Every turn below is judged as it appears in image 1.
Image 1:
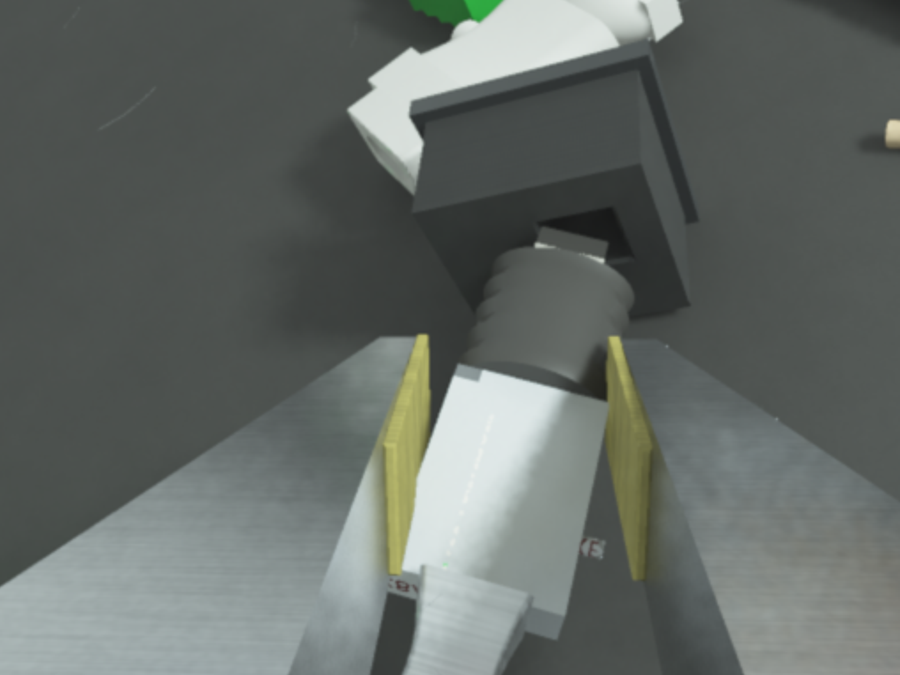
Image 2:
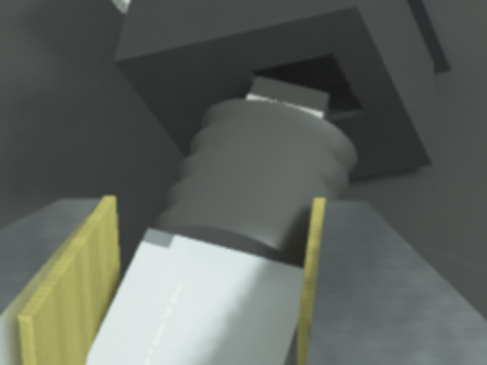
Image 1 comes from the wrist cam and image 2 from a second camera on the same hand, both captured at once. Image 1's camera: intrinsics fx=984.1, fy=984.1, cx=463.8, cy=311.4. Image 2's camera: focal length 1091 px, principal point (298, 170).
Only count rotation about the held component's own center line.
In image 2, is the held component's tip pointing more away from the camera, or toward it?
Away
